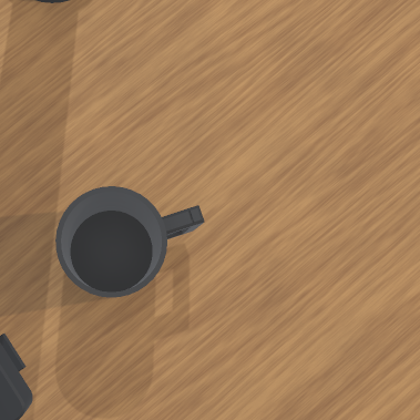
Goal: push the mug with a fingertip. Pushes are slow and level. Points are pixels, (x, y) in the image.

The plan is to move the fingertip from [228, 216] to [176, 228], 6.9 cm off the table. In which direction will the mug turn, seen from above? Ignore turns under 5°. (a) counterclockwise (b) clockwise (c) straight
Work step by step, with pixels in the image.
In the image, it goes mostly left.
The center of mass is at [119, 244].
The push's line passes through the center of mass.
Pushing left, through the center of mass, slides it with almost no turn.
Answer: c
